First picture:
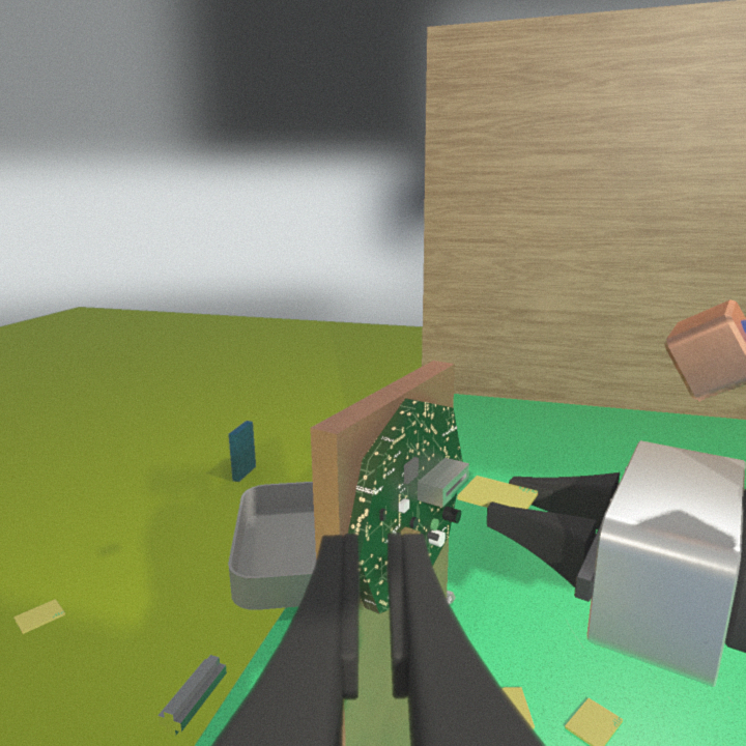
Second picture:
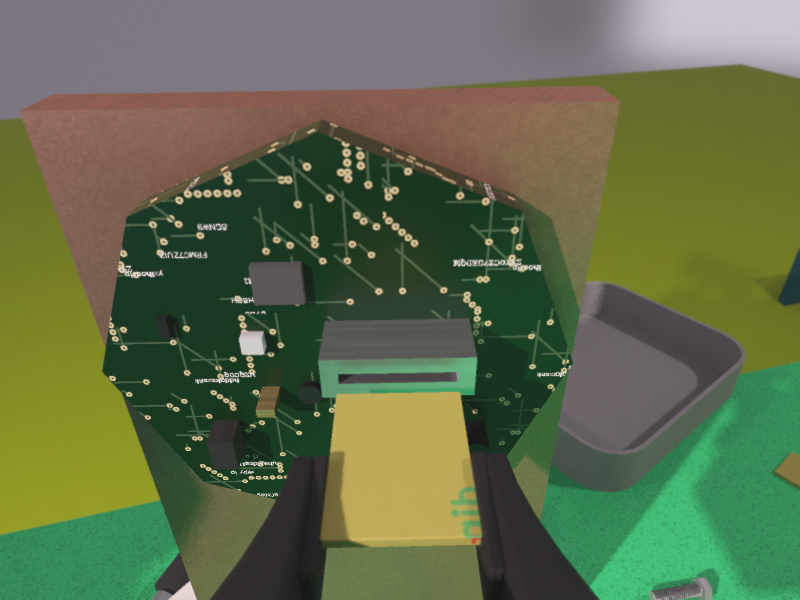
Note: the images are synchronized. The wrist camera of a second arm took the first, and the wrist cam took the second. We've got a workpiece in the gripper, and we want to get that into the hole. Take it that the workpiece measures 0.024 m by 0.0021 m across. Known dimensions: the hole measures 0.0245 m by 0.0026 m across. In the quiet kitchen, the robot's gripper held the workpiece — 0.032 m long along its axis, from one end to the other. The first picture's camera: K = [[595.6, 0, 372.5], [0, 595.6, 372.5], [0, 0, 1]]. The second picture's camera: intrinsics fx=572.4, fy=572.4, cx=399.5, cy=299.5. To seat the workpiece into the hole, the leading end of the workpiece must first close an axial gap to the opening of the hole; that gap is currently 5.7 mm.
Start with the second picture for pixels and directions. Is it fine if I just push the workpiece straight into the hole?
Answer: Yes. It's lined up and straight, so push it straight in.
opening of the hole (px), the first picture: (456, 484)
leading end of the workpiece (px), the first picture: (467, 487)
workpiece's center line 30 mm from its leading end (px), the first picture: (526, 502)
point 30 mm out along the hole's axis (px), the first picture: (514, 499)
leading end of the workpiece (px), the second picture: (398, 396)
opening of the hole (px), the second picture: (398, 378)
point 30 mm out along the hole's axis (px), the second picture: (400, 500)
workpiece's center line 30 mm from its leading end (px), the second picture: (401, 531)
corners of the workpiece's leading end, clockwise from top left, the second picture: (336, 393), (459, 391), (459, 399), (337, 401)
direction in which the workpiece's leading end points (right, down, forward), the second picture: [-0.02, -0.54, 0.84]
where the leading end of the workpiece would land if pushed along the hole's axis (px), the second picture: (398, 377)
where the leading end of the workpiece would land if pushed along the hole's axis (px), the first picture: (456, 484)
